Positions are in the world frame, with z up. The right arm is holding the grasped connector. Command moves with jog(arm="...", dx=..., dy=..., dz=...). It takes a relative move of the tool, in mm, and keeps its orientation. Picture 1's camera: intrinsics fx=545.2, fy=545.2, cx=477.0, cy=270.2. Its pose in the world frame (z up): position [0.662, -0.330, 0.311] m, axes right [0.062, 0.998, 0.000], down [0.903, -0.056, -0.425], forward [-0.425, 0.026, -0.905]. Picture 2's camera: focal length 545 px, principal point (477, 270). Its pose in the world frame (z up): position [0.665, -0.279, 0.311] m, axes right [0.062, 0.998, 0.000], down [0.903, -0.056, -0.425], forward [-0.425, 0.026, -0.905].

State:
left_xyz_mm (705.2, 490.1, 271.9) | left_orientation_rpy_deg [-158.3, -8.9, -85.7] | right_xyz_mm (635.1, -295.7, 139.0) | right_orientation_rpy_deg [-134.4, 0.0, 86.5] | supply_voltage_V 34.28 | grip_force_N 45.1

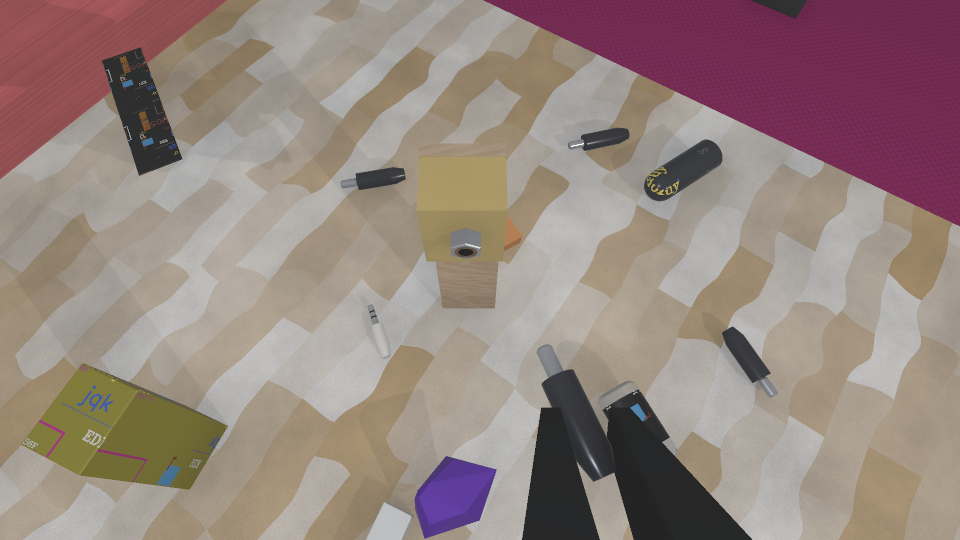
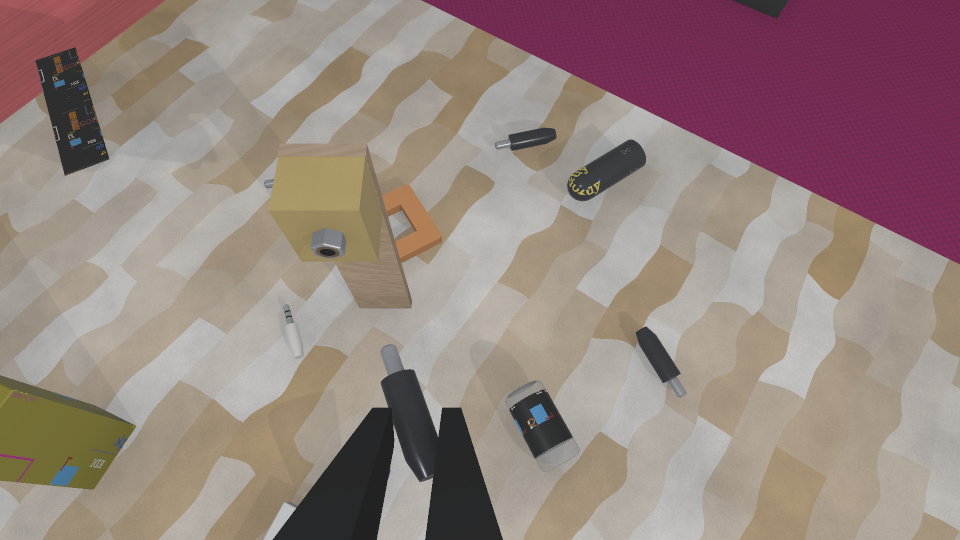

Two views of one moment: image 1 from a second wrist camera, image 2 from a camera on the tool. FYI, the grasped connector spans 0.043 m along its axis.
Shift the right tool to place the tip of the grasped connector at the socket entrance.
jog(arm="right", dx=-39.8, dy=-23.3, dz=-6.8)

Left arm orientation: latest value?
[-158.3, -8.9, -85.7]
